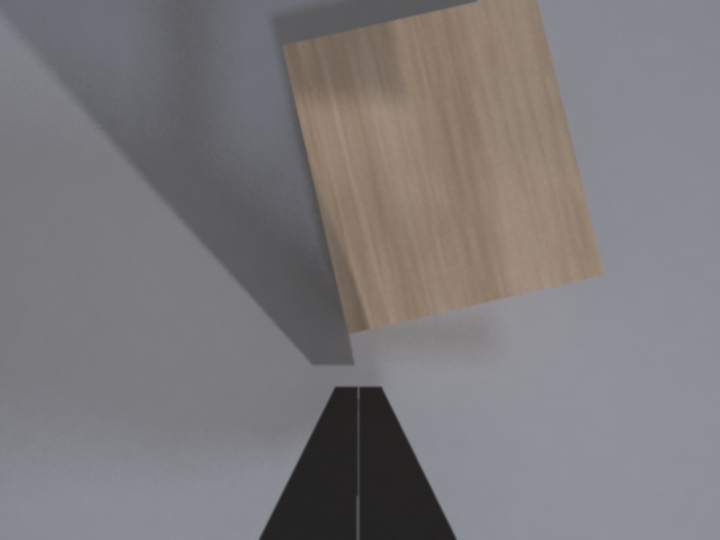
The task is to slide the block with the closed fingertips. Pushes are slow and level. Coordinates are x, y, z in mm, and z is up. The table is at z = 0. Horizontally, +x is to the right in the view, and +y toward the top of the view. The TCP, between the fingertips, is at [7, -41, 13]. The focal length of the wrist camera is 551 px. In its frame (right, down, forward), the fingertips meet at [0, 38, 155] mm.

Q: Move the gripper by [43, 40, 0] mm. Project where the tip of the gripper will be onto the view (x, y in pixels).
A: [510, 263]

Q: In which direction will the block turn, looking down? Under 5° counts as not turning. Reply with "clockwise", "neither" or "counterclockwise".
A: counterclockwise

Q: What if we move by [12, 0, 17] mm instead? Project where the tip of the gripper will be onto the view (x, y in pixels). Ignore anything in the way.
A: [404, 420]

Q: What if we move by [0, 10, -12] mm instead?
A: [358, 365]
